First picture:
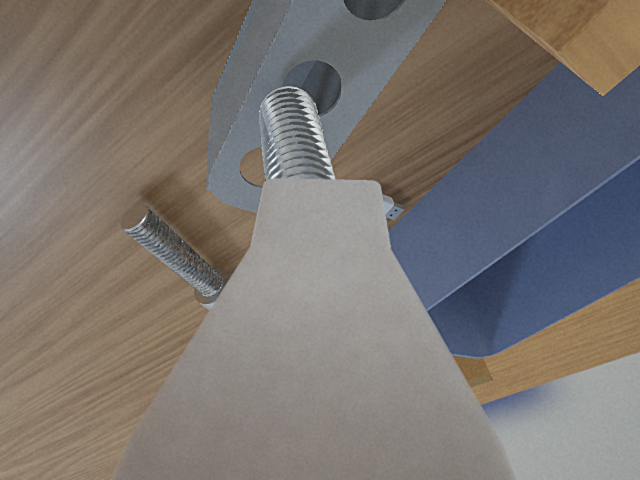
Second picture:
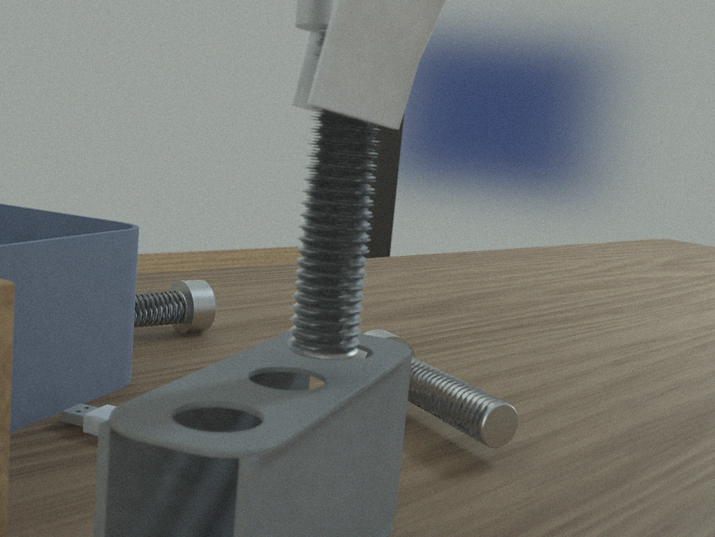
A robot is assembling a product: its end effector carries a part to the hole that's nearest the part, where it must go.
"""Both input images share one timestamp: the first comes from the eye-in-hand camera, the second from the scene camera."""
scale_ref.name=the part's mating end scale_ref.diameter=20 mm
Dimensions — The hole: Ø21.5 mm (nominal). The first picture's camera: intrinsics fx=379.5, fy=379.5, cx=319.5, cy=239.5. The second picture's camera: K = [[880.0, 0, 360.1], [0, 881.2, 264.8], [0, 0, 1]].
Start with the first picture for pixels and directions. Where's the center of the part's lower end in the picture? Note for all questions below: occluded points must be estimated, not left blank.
[287, 111]
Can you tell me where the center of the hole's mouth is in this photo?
[312, 91]
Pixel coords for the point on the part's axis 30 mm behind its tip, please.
[297, 167]
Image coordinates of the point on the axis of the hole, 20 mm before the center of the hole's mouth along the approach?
[321, 123]
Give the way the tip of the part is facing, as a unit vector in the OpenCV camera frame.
[-0.15, -0.76, 0.64]
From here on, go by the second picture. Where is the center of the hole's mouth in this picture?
[287, 378]
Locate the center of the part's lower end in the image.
[322, 350]
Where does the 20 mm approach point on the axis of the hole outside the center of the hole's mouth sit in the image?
[293, 306]
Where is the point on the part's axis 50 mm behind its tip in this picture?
[340, 169]
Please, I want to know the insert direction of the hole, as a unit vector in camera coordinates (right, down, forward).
[-0.09, 0.98, 0.16]
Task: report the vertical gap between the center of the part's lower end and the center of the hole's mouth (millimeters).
7.3 mm
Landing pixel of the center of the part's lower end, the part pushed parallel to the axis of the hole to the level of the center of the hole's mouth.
[320, 376]
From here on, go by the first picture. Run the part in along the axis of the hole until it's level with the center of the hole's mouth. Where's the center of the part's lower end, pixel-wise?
[285, 100]
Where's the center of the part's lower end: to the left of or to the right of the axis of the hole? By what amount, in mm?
left, 9.9 mm
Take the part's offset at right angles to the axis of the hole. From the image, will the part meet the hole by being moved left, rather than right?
No
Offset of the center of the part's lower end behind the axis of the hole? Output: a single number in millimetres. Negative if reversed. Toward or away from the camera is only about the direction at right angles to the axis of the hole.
+1.1
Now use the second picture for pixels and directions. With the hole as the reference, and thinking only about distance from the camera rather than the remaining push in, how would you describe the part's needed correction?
Closer to the camera
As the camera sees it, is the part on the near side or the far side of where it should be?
the far side
